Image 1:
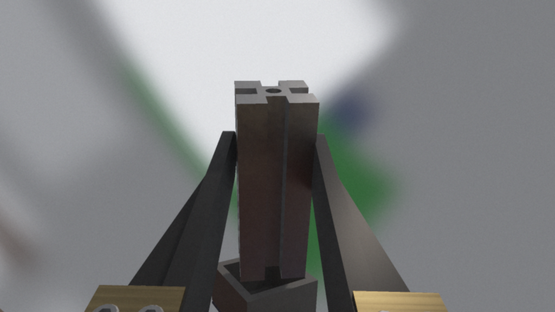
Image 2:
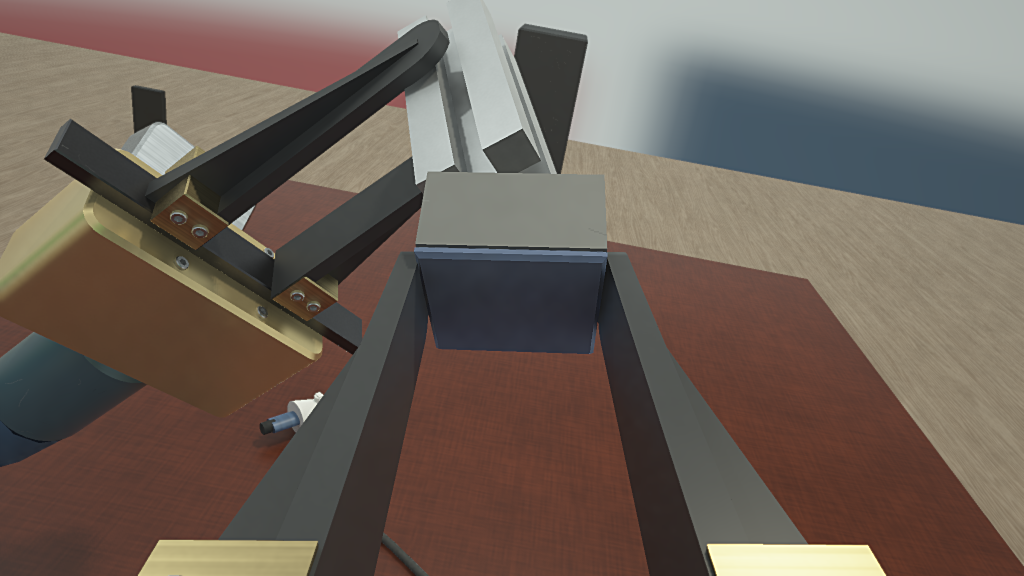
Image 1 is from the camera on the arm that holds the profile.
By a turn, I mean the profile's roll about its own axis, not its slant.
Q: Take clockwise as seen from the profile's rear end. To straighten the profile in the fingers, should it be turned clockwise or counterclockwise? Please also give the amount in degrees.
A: 8° clockwise

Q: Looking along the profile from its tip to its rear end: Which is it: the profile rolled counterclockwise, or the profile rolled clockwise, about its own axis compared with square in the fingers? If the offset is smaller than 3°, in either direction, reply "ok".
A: clockwise

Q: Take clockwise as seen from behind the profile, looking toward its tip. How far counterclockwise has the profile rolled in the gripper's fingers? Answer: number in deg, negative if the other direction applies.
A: 8

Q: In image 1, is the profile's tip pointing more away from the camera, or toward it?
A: away

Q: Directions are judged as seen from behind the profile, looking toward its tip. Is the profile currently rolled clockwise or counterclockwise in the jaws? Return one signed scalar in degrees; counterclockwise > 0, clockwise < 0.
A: 8
